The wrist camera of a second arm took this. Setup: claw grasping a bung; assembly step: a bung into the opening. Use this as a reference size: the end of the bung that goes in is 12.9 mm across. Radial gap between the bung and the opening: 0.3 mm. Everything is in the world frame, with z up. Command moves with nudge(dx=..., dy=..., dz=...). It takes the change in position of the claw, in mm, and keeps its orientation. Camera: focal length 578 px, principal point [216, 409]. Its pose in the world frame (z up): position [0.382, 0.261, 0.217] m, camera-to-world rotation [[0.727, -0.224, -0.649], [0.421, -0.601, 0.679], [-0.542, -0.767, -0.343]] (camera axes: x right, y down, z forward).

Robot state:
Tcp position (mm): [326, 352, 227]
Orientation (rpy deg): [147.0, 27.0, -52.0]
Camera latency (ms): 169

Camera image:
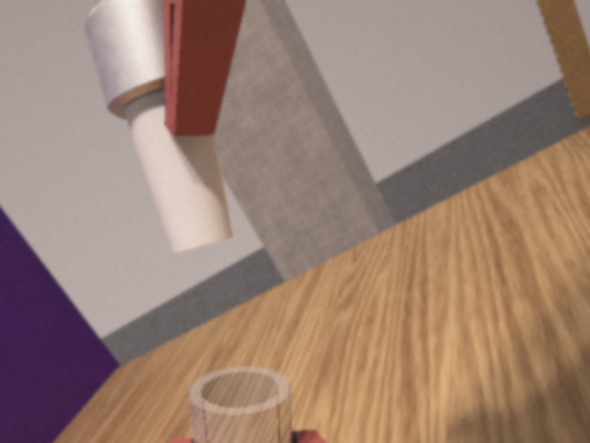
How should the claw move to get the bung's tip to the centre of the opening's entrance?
nudge(dx=-3, dy=-9, dz=-23)
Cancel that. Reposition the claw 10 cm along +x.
nudge(dx=100, dy=0, dz=0)
